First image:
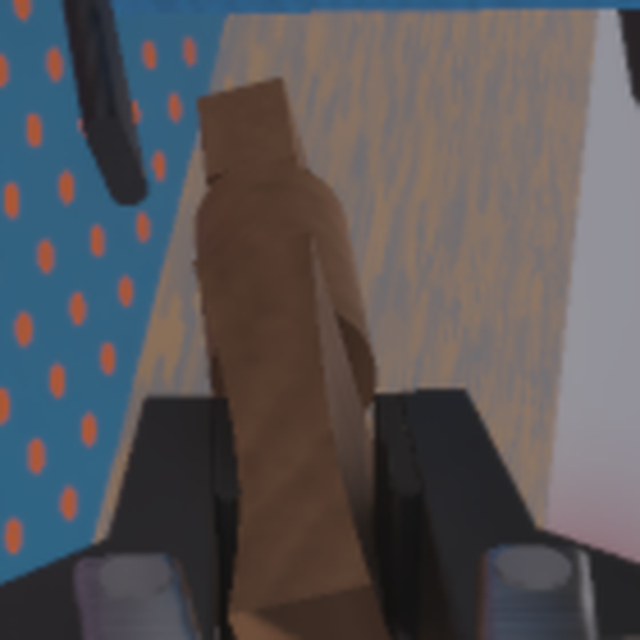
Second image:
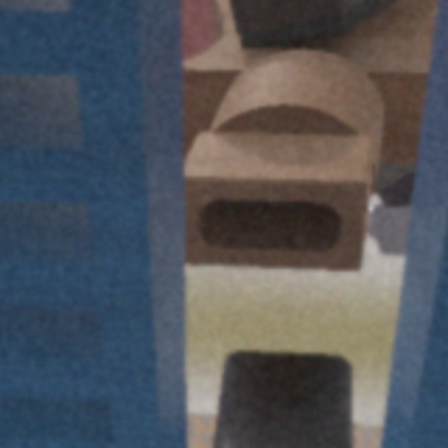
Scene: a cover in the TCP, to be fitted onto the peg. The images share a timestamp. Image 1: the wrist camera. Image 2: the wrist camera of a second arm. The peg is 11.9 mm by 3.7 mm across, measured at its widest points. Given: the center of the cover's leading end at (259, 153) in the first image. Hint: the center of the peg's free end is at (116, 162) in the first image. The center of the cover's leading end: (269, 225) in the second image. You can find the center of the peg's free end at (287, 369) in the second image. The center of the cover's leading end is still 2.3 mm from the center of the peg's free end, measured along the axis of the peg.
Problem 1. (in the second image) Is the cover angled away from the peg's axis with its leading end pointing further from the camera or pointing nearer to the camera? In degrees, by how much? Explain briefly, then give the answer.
Leading end at (269, 225)
50 mm back along its center line: (318, 61)
If it were straight, that would be at (287, 32)
The difference has a component of 26.7 px further from the camera
At about 8.76 px/mm, that's 26.7 / 8.76 = 3.0 mm
Its back end leans asin(3.0 / 50) = 3° that way, so its leading end points nearer to the camera
So: Nearer, 3 degrees

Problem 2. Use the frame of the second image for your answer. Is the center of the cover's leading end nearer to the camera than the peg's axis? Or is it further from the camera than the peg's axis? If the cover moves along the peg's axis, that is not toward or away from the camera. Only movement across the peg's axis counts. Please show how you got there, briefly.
The second image: leading end at (269, 225), peg at (287, 369)
The first image: leading end at (259, 153), peg at (116, 162)
Let g be the gap along the axis, d the offset away from the second image's camera, and s the offset to the right in the second image
s ≈ -2.5 mm
In the second image it looks 12.1 mm out along the axis: 0.54 g - 0.84 d - 0.02 s = 12.1
In the first image it looks 1.6 mm out along the axis: 0.67 g + 0.14 d - 0.73 s = 1.6
Solving: g = 2.3 mm, d = -12.8 mm
So: Nearer

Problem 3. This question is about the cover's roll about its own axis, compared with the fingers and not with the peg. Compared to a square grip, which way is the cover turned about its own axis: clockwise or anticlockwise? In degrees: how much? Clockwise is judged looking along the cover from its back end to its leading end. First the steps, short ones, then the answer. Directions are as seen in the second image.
Across its leading end, its midline runs from (176, 222) to (364, 229)
Square in the fingers, that would run from (179, 243) to (363, 207)
So it's rolled about 13° anticlockwise
So: Anticlockwise, 13 degrees

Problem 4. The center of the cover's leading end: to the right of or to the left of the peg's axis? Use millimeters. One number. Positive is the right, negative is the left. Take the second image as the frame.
-2.5

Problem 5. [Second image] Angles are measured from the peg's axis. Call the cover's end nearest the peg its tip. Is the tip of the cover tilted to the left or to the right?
The tip is tilted to the left.

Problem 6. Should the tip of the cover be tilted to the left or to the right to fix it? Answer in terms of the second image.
The tip should be tilted to the right.
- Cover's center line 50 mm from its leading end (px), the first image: (323, 574)
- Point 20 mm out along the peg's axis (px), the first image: (145, 315)
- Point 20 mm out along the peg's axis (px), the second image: (293, 265)
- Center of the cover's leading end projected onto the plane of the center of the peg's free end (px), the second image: (268, 238)
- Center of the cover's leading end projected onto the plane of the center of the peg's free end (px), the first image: (255, 137)
